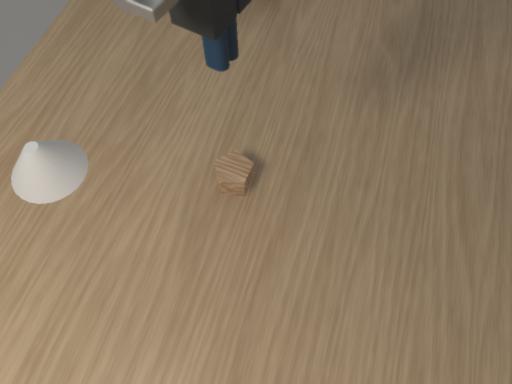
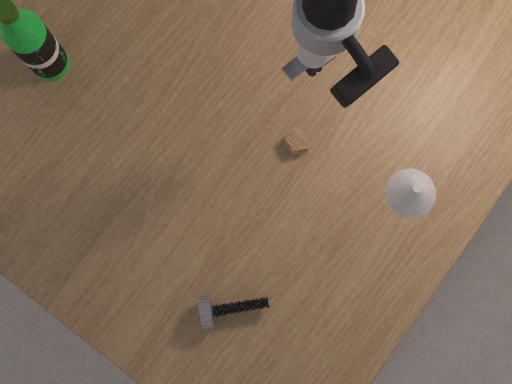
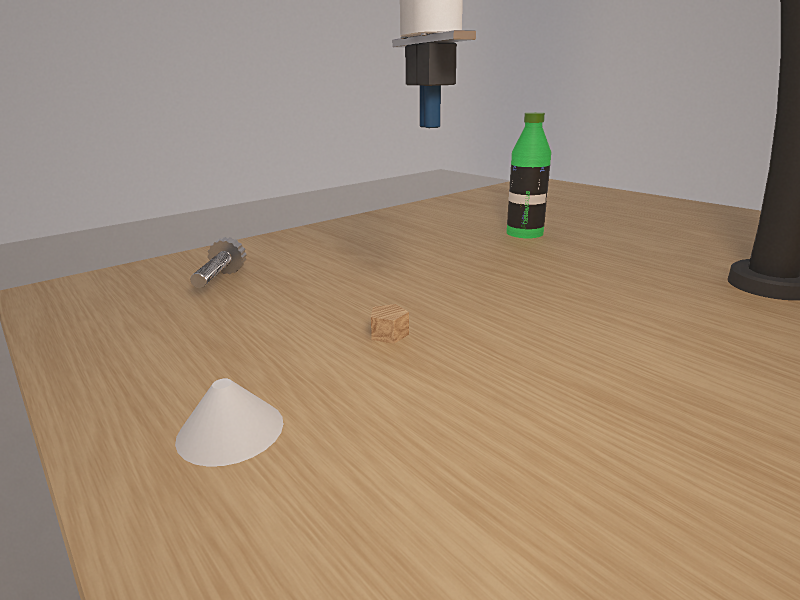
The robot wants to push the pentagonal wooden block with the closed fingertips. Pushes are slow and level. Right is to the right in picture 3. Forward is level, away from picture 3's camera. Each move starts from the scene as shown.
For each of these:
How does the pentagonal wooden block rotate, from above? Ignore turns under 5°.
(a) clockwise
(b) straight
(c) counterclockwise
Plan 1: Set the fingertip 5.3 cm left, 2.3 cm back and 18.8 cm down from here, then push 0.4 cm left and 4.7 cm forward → a
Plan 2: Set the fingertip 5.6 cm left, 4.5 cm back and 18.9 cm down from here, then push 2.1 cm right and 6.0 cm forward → c
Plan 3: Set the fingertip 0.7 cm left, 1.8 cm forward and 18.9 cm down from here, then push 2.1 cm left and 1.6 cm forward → c
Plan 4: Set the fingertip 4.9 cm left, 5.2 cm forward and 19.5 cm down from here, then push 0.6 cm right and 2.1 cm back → b
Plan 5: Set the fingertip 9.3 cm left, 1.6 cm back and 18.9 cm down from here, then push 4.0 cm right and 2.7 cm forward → b
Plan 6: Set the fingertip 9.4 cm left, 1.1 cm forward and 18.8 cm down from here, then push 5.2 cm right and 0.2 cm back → c
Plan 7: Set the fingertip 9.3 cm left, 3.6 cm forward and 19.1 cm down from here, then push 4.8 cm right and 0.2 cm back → a
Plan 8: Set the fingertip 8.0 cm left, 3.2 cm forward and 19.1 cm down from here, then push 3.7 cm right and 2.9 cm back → c
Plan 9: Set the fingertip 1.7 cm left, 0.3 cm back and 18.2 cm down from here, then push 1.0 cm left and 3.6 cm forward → c
